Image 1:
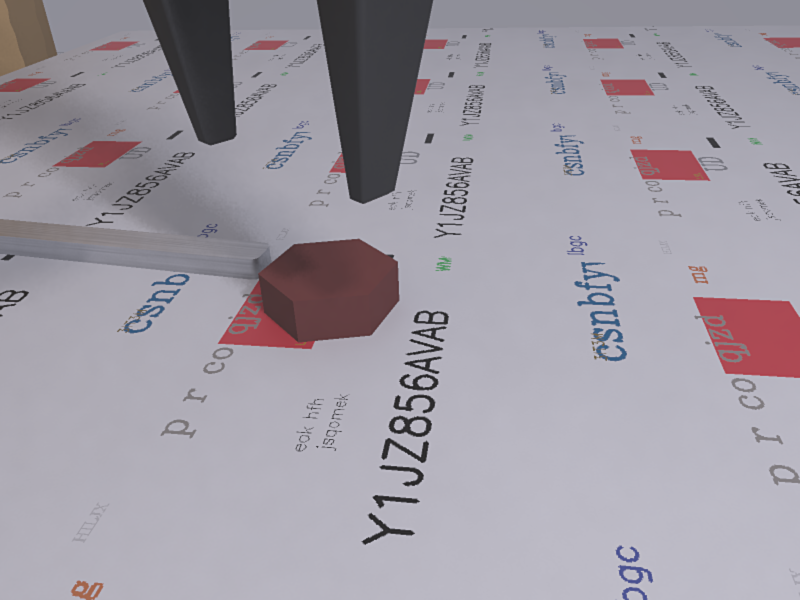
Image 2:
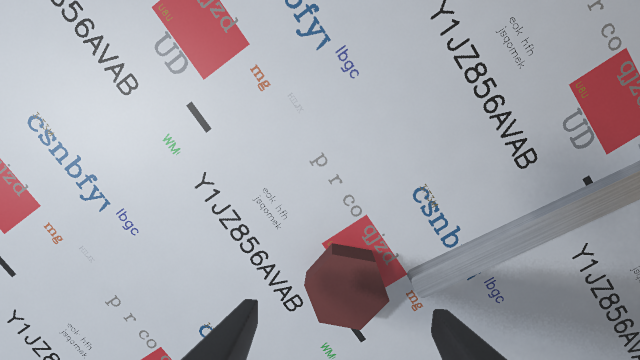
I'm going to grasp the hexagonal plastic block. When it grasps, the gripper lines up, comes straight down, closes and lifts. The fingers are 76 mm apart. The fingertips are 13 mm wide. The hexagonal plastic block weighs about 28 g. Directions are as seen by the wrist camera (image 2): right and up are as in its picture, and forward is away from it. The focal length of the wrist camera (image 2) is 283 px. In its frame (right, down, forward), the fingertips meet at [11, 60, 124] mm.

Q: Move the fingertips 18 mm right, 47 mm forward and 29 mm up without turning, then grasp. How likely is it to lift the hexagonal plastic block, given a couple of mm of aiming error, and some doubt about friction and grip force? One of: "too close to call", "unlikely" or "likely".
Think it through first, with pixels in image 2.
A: Open fingertips: [304, 227] and [431, 233]
Their height above the table: 11 mm
Way in: clear.
Between the pads: nothing. They close 8 mm to the side of it.
Answer: unlikely

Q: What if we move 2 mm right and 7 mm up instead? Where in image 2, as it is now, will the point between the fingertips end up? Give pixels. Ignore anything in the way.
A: [348, 299]

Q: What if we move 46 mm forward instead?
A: [337, 279]

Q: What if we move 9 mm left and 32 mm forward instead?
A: [323, 288]

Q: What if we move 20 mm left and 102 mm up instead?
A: [298, 82]

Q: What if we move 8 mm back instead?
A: [346, 326]

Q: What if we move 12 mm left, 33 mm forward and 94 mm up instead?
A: [317, 118]
